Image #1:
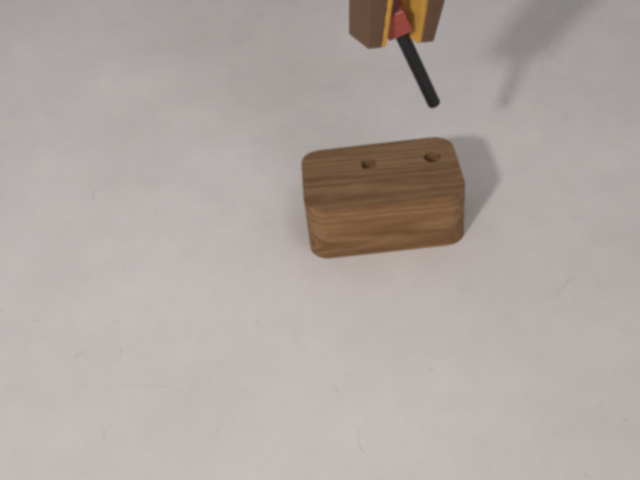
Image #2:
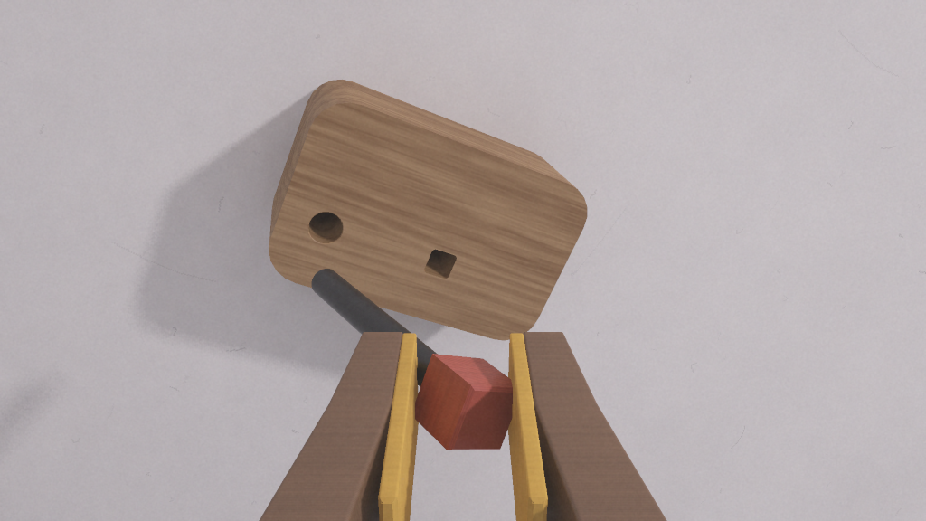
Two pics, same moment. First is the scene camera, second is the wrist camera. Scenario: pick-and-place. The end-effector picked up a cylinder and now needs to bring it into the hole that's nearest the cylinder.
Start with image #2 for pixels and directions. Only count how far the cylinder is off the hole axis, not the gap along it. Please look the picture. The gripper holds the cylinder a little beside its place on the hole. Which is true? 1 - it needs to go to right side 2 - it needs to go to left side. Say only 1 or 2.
1
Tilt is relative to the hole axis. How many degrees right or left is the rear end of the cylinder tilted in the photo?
22° right.
